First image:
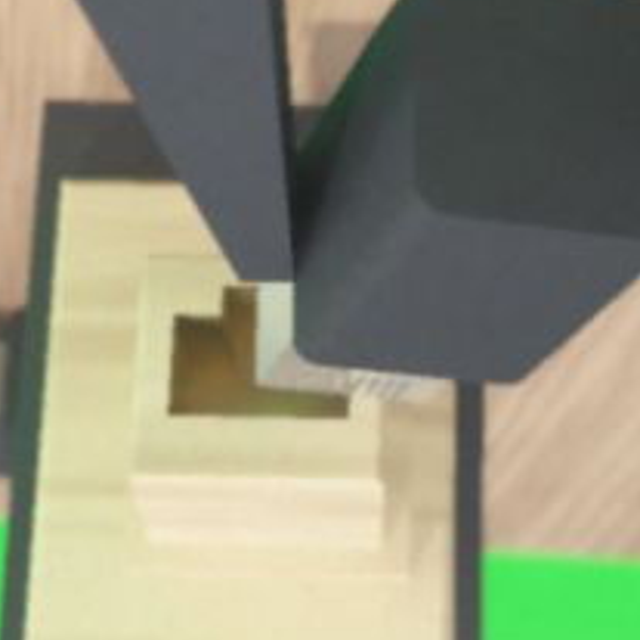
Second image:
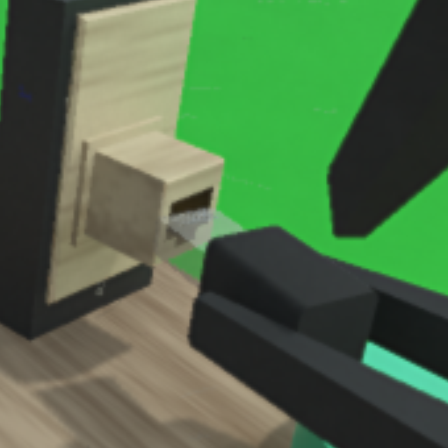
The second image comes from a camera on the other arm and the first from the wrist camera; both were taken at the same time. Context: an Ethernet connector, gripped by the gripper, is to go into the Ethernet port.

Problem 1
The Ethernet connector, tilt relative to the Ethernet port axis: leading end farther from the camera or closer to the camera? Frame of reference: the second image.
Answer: Farther

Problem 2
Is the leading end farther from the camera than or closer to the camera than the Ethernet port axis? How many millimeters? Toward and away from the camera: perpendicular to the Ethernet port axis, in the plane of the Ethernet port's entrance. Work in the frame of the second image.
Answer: Closer, 4.6 mm

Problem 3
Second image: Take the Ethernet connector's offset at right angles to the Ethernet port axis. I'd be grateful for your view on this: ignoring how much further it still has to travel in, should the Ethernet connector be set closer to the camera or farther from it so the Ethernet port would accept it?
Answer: farther
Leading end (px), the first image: (340, 348)
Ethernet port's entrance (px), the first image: (260, 366)
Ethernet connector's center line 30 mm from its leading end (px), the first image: (496, 164)
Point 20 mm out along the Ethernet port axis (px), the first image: (244, 250)
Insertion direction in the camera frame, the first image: [0.00, 0.36, 0.93]
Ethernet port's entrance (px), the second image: (189, 213)
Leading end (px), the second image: (182, 229)
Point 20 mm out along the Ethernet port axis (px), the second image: (286, 256)
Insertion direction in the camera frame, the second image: [-0.71, -0.38, 0.59]
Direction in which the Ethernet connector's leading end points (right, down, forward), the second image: [-0.47, -0.45, 0.76]
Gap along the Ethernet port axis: 2.7 mm
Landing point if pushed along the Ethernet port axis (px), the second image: (170, 223)
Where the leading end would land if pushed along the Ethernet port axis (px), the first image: (340, 362)
